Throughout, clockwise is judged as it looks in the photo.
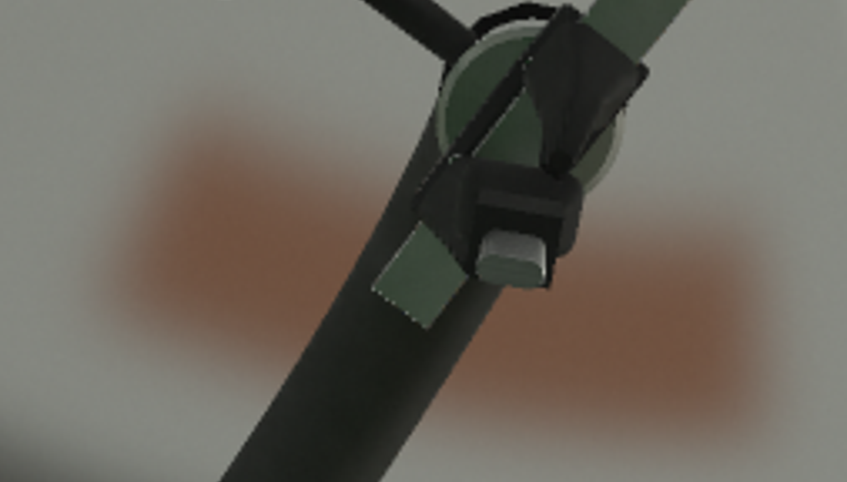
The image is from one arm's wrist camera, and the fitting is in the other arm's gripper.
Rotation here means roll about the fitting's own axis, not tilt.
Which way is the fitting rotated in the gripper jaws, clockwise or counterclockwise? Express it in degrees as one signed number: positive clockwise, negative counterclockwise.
-27.7
